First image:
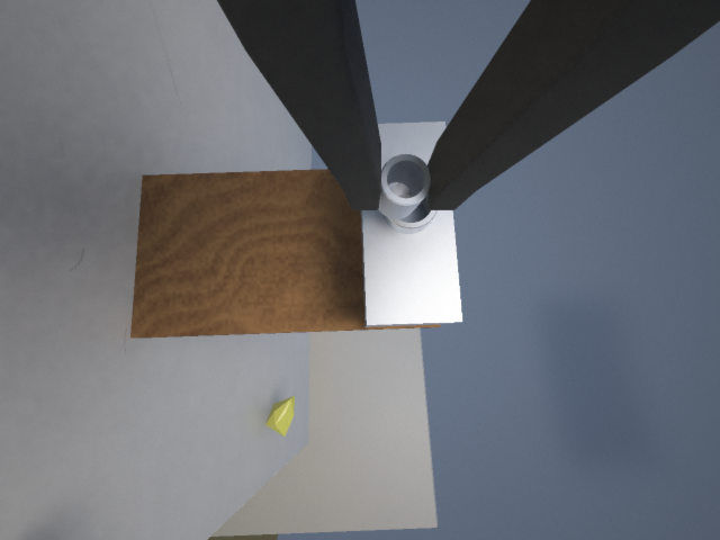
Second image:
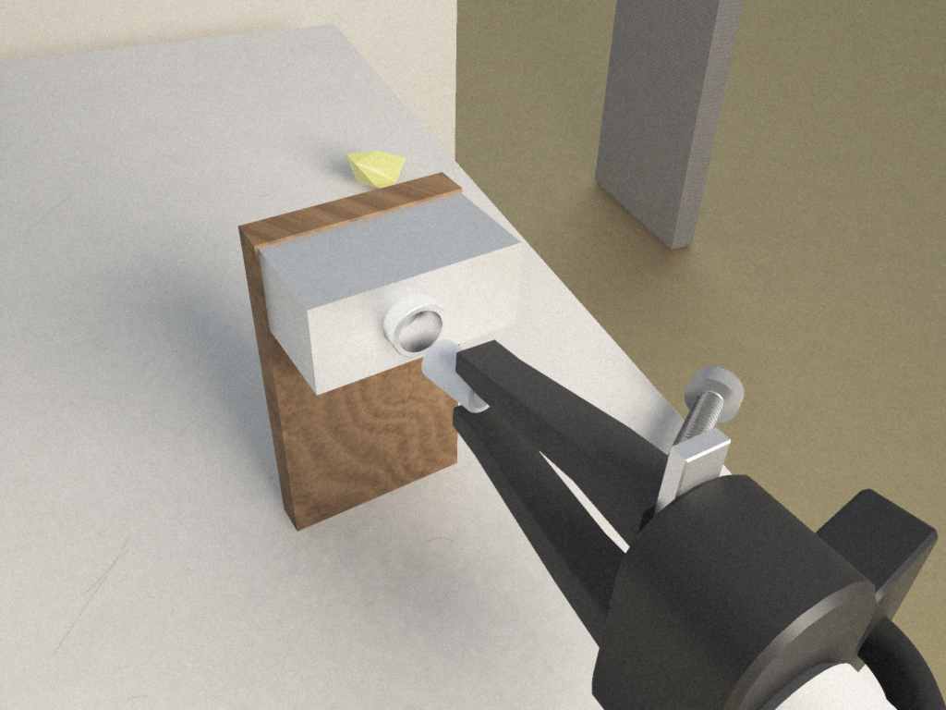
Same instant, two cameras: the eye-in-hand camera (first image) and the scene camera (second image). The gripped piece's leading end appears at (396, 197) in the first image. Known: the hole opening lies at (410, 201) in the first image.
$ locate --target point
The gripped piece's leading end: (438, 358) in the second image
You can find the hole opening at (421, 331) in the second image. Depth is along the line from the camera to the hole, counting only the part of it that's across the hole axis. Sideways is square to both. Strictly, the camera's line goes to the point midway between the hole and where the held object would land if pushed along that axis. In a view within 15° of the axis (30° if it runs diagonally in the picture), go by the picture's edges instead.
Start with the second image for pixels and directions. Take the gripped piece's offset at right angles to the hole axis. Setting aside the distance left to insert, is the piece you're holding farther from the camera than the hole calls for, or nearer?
Farther
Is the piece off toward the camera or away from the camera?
away from the camera
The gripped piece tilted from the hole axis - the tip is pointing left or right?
Left
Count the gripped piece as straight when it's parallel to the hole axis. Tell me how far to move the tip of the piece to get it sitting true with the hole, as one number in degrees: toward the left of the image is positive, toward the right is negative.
-8°
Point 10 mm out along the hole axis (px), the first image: (414, 191)
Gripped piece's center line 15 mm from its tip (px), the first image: (401, 188)
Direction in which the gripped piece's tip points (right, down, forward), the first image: [-0.02, 0.02, 1.00]
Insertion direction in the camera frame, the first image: [0.00, 0.17, 0.98]
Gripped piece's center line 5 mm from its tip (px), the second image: (447, 365)
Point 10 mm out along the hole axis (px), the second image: (434, 346)
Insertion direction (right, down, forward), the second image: [-0.53, -0.54, 0.65]
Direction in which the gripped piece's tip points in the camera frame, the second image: [-0.65, -0.48, 0.59]
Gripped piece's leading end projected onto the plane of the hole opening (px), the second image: (426, 344)
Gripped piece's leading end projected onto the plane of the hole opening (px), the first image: (394, 206)
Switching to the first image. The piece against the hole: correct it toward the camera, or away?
away
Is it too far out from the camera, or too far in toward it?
Too far in toward the camera, 4.3 mm.
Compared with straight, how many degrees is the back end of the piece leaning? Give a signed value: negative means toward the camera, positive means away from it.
-8°
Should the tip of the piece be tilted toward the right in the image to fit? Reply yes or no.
yes
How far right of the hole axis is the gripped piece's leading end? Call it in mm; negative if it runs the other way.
-5.7
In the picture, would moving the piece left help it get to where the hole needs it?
No
